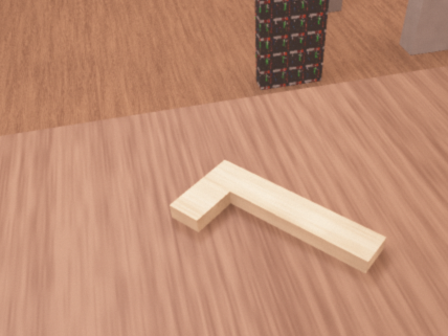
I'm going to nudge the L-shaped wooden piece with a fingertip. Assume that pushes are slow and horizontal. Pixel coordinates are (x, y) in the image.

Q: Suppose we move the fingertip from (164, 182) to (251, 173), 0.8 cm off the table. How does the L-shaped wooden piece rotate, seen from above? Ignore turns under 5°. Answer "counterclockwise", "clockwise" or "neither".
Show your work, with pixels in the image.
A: In the image, it goes mostly right.
The center of mass is at (270, 210).
The push's line passes above the center of mass.
Pushing right, above the center of mass, turns it clockwise.
Answer: clockwise
